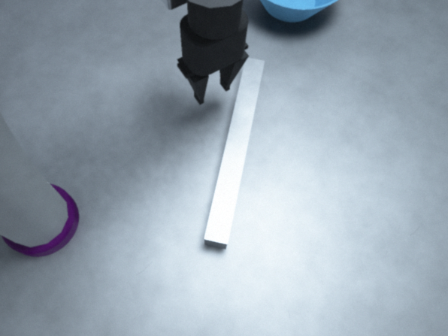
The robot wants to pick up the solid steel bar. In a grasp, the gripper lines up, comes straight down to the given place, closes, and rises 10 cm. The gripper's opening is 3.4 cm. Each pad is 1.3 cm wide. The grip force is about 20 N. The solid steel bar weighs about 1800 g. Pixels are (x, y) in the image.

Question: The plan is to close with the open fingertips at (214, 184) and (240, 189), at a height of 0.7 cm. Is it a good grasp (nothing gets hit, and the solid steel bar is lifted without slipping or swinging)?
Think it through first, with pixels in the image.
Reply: Way in: clear.
The fingers overlap it by 2.3 cm from their tips.
Width at the pads: 2.7 cm
Once gripped, the pads press on it head-on.
Weight: about 1800 g
Center of mass: (236, 146), 5.7 cm horizontally from the middle of where it's gripped
That's more twist than the pads can resist.
Answer: No.
